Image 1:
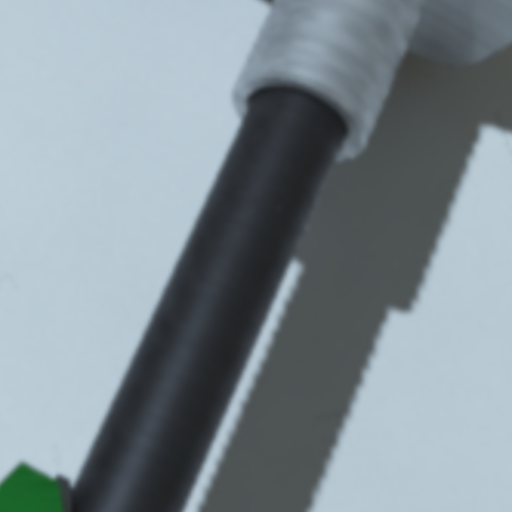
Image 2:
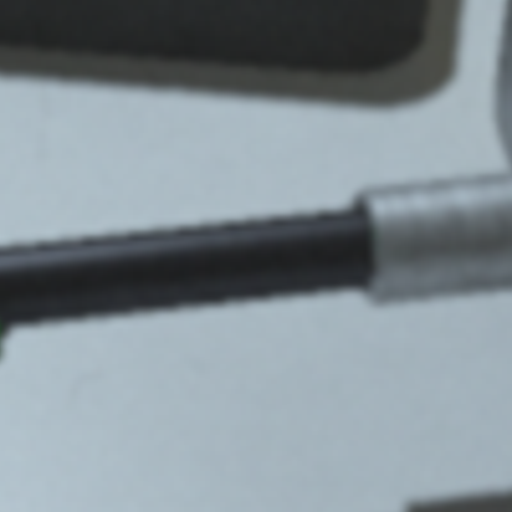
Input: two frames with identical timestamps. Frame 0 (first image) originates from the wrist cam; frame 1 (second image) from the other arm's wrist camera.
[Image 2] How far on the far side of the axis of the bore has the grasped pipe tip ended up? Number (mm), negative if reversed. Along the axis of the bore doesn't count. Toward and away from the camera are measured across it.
0.0

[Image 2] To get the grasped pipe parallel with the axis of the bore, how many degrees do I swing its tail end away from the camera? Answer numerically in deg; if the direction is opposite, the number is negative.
0
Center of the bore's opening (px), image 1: (297, 121)
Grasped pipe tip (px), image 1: (296, 122)
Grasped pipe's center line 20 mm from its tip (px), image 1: (205, 326)
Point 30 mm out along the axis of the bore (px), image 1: (157, 437)
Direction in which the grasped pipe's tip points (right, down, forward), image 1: [0.41, -0.81, 0.42]
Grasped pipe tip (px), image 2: (361, 248)
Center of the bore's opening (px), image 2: (363, 248)
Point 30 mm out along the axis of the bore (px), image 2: (60, 283)
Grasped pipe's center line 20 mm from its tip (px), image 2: (159, 270)
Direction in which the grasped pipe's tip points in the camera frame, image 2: [0.99, -0.11, 0.05]
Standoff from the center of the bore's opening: 0.2 mm
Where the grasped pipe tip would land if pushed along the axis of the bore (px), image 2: (363, 248)
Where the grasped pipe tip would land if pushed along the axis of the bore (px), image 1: (297, 121)
